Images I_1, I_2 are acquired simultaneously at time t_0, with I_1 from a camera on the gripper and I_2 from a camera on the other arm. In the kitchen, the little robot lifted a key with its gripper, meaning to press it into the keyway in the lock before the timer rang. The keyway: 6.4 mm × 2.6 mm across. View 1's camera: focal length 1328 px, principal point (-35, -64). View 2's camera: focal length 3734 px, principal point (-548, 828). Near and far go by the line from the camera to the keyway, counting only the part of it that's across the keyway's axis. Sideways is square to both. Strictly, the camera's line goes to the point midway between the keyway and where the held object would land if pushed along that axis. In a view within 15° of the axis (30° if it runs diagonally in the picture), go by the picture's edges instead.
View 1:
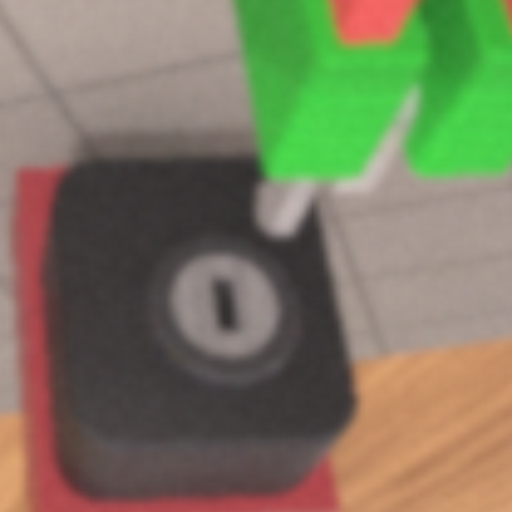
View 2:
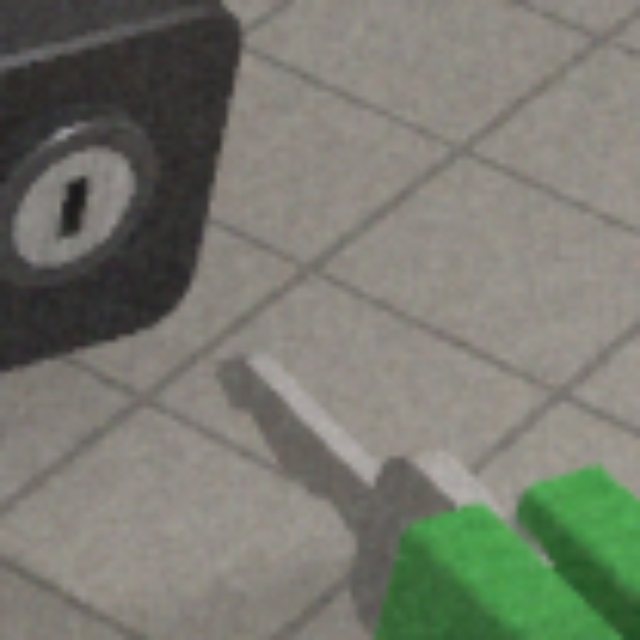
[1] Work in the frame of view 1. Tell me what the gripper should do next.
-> It's lined up and straight, so slide it straight in.
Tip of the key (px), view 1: (269, 216)
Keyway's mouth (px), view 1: (225, 304)
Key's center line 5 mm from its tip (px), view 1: (279, 195)
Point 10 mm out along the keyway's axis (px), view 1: (241, 271)
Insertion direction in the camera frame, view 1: [-0.02, 0.59, 0.81]
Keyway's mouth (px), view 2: (73, 207)
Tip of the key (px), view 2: (228, 364)
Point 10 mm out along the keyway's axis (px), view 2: (135, 270)
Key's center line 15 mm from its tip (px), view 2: (332, 469)
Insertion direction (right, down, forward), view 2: [-0.43, -0.65, 0.62]
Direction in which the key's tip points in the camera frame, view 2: [-0.43, -0.65, 0.62]
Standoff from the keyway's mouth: 24 mm
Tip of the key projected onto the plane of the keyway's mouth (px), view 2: (71, 207)
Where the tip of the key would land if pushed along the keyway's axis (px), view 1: (226, 305)
